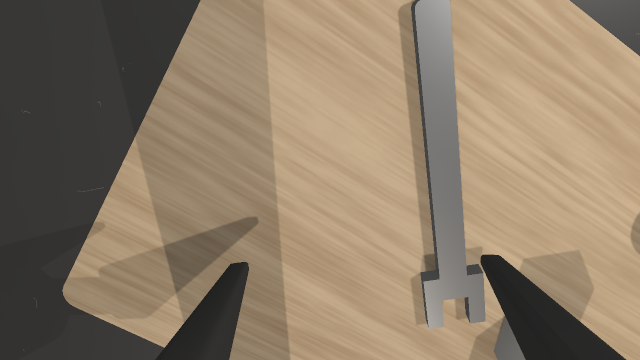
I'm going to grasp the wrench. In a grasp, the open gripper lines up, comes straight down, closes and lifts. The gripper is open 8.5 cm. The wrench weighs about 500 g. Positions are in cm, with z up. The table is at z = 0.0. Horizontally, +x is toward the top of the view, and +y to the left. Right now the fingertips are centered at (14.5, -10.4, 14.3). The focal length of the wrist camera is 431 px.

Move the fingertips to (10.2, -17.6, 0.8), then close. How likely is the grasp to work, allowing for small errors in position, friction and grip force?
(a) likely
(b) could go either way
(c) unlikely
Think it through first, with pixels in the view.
Open fingertips: (387, 206) and (510, 202)
Their height above the table: 0.8 cm
Way in: clear.
The fingers overlap it by 0.3 cm from their tips.
Width at the pads: 2.0 cm
Once gripped, the pads press on it about 10° from head-on.
Weight: about 500 g
Center of mass: (445, 198), 0.4 cm horizontally from the middle of where it's gripped
The pads can hold that.
Answer: a
